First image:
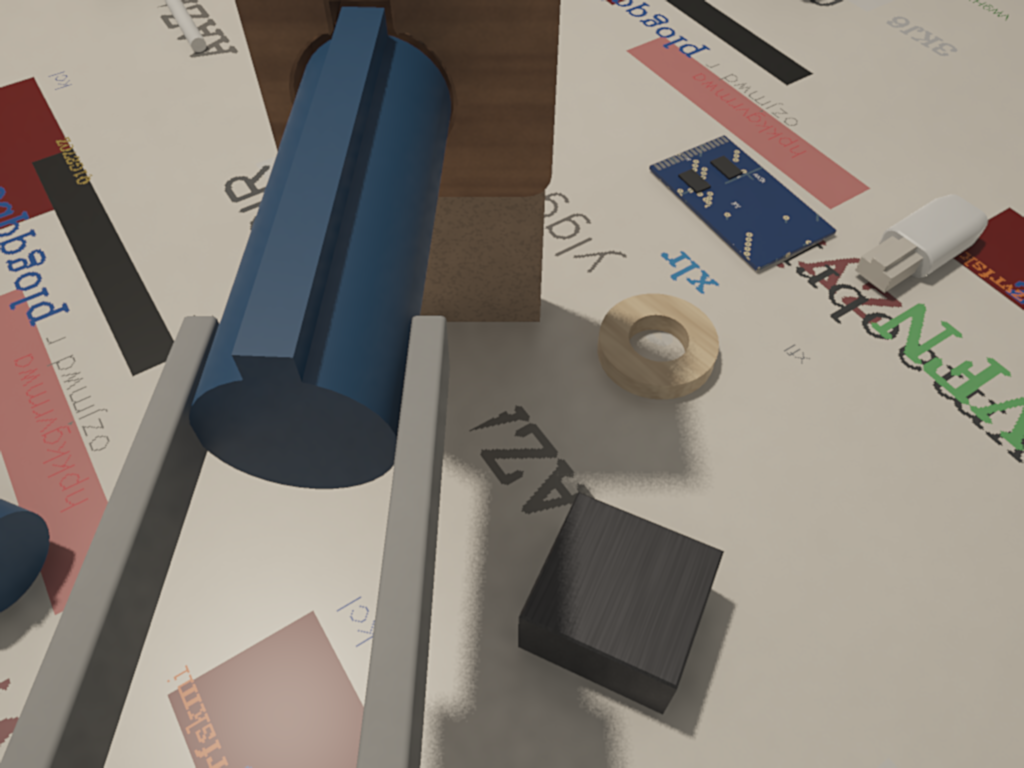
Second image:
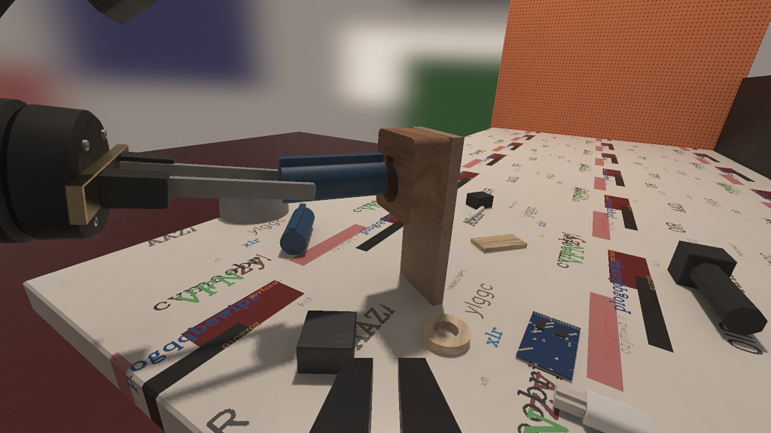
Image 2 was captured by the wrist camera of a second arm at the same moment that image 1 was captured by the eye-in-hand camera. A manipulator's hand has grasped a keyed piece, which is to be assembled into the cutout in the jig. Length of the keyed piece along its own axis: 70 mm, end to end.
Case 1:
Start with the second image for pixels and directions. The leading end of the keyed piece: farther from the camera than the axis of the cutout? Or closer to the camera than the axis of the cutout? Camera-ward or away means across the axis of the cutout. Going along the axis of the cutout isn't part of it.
closer
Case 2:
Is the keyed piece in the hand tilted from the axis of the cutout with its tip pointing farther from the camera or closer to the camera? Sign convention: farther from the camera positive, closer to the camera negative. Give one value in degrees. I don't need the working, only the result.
-3
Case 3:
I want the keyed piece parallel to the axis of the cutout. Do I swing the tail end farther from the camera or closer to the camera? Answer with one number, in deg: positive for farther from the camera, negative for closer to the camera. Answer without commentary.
-3
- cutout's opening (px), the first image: (374, 100)
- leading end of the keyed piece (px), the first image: (377, 100)
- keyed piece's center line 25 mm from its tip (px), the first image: (354, 196)
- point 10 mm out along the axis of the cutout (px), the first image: (368, 134)
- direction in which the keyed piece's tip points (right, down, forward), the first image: [0.05, -0.81, 0.58]
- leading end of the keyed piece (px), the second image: (380, 177)
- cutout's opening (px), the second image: (388, 182)
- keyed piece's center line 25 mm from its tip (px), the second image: (348, 179)
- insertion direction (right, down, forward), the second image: [0.90, -0.12, 0.43]
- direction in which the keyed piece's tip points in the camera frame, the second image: [0.92, -0.11, 0.38]
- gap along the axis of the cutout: 7.5 mm
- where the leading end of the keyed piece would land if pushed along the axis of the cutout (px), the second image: (390, 176)
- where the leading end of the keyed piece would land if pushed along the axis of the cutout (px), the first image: (381, 75)
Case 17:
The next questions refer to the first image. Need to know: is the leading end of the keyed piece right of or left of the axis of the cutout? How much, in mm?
0.6 mm right
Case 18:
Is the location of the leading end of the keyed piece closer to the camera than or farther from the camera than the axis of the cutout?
closer
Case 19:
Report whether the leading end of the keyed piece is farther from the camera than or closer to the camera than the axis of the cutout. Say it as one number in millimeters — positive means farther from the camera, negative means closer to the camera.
-5.6
